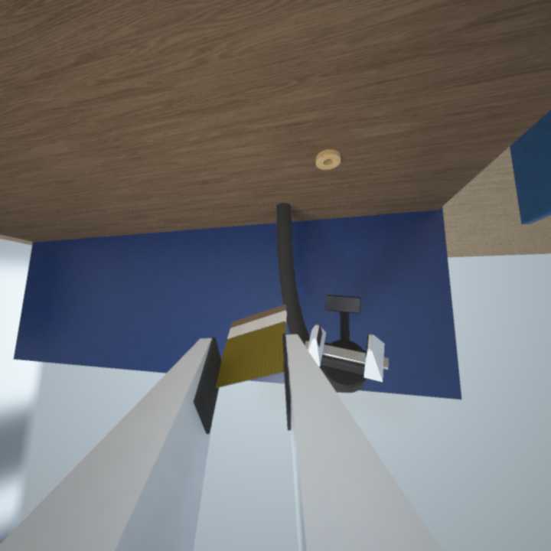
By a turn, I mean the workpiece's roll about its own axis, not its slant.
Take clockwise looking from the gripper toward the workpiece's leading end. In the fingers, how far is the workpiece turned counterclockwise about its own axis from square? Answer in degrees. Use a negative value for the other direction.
24
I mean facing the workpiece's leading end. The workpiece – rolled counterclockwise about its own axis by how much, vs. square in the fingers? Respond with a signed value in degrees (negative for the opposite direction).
-24
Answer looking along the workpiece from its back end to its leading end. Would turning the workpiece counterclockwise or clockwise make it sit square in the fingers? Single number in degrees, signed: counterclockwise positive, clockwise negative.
-24
